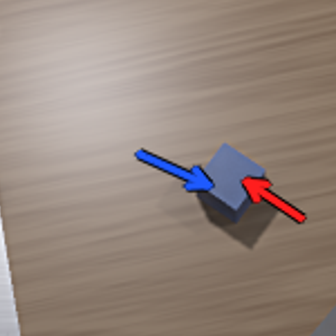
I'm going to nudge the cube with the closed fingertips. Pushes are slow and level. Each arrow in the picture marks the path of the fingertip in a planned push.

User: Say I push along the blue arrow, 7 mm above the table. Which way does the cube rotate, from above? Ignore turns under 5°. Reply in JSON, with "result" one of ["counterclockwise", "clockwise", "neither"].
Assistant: {"result": "counterclockwise"}
